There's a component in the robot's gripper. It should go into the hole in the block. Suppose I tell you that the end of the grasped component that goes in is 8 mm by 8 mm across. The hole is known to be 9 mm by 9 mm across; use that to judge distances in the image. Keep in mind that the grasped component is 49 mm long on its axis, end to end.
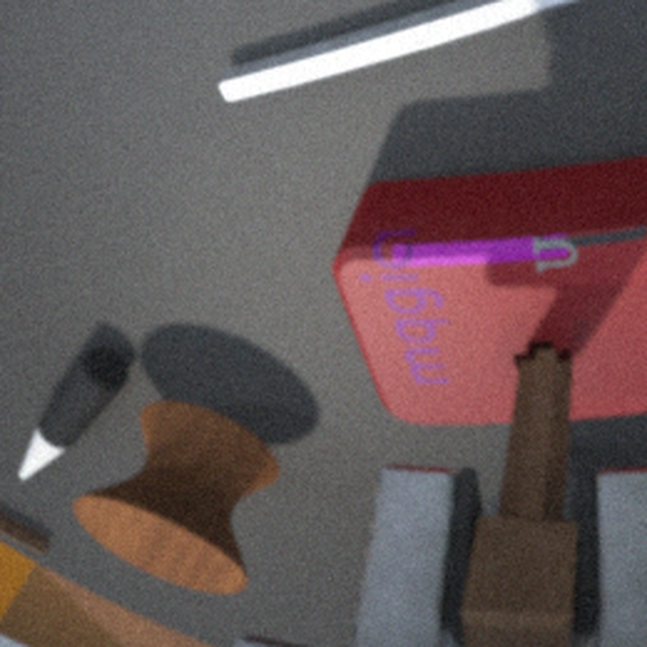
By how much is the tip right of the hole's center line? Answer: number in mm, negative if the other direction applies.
+0.5
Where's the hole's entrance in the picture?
[543, 359]
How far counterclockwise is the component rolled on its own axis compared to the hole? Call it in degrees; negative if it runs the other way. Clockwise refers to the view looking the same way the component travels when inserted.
-8
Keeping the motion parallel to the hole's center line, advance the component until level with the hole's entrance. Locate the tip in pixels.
[546, 358]
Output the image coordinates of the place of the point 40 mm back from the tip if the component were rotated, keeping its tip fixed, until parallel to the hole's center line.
[532, 592]
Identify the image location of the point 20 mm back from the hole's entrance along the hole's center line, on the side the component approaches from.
[537, 460]
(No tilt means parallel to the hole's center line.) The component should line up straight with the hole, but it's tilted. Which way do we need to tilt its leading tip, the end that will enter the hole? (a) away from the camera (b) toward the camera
b
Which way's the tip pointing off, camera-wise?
Away from the camera.
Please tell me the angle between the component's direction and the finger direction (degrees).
18 degrees
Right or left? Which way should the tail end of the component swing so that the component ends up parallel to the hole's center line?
Right
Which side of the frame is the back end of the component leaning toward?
Left
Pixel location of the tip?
[546, 366]
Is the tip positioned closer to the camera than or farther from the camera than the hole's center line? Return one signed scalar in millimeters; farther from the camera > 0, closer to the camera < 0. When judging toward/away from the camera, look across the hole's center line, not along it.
-0.3
